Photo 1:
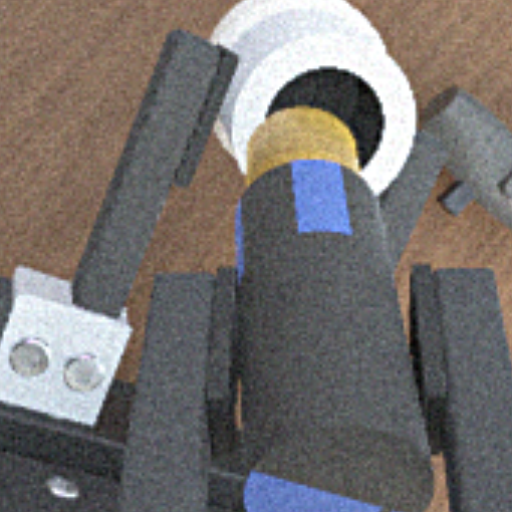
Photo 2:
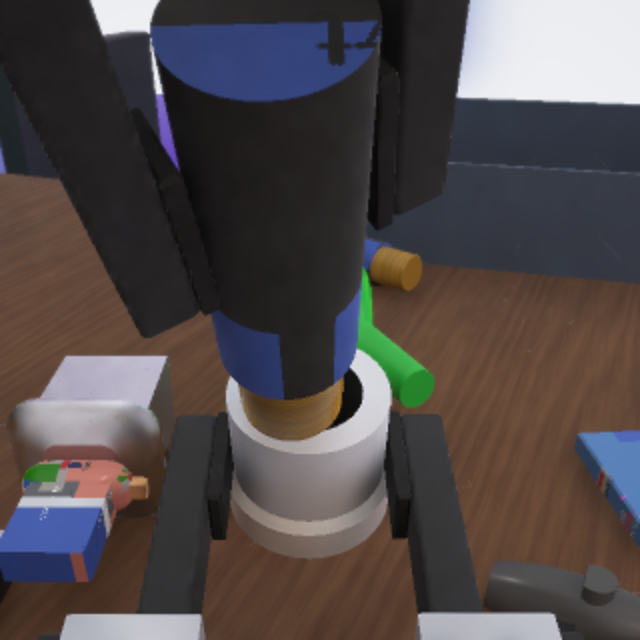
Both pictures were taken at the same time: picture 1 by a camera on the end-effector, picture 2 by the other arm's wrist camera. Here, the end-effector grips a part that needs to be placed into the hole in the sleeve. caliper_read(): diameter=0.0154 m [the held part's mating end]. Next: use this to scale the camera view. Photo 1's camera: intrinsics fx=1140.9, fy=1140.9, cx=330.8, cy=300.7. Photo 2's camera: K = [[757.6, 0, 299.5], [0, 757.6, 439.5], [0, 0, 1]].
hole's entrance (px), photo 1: (325, 127)
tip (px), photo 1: (300, 153)
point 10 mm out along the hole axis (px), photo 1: (340, 150)
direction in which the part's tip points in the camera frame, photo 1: [-0.08, -0.64, 0.76]
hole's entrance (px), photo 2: (308, 391)
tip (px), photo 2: (291, 398)
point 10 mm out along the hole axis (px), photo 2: (308, 343)
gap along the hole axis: 2.5 mm
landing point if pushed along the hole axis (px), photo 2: (292, 410)
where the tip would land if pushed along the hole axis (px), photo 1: (296, 147)

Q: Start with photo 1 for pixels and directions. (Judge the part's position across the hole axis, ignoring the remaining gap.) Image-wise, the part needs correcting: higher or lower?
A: Higher

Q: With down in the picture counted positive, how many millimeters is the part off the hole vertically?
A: 2.6 mm

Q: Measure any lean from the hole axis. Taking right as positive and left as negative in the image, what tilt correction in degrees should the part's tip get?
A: -7°

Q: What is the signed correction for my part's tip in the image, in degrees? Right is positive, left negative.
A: -7°

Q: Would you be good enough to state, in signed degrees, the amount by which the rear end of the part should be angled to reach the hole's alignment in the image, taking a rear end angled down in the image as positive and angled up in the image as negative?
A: -13°

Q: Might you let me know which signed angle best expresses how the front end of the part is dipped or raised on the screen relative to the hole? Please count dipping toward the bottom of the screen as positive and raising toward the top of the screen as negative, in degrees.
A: -13°

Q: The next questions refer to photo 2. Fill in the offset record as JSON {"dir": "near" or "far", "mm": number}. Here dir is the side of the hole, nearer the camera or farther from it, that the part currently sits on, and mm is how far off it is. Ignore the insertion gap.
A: {"dir": "near", "mm": 4.0}

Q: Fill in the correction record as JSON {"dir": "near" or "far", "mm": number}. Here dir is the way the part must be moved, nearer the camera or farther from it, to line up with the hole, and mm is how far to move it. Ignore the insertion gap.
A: {"dir": "far", "mm": 4.0}

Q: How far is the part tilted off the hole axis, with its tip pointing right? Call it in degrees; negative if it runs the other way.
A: 1
